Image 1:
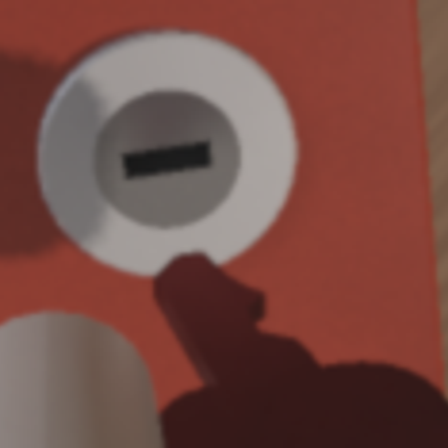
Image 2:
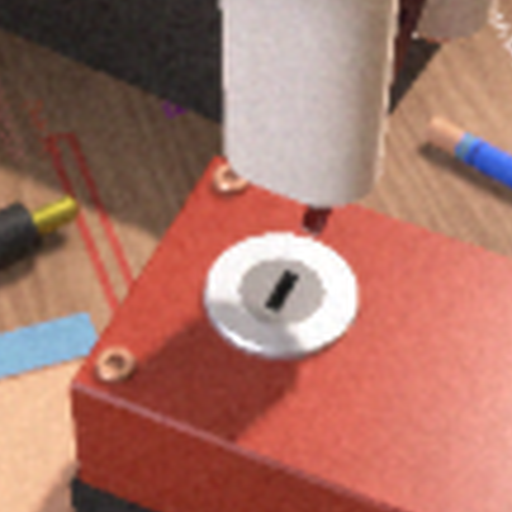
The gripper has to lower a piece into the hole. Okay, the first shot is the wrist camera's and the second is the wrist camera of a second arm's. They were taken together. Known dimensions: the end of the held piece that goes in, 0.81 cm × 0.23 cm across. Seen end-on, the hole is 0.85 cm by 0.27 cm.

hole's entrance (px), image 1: (167, 160)
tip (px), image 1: (189, 264)
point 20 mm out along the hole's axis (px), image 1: (187, 239)
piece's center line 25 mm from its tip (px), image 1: (297, 429)
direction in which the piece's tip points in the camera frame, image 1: [-0.20, -0.42, 0.88]
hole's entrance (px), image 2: (282, 290)
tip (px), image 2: (313, 230)
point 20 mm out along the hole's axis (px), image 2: (290, 203)
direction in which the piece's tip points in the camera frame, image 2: [-0.22, 0.63, 0.75]
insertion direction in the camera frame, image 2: [-0.03, 0.54, 0.84]
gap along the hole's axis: 16 mm
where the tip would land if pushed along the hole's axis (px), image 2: (305, 299)
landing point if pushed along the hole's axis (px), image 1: (173, 198)

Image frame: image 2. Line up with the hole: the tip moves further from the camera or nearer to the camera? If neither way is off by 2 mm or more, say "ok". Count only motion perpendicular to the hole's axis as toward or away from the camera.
ok

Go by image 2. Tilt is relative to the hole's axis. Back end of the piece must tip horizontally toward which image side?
Left

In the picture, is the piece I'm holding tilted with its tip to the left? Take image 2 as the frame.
Yes

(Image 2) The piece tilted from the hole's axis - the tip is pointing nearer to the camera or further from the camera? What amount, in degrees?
nearer, 9°

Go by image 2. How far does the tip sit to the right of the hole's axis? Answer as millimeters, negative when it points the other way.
4

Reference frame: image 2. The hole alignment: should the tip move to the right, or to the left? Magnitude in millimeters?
left, 4 mm

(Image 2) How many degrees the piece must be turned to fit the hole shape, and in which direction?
5° counterclockwise

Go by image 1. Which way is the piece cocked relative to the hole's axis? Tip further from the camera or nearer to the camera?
nearer

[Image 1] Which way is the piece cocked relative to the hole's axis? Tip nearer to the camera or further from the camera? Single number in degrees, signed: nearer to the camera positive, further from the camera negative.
8
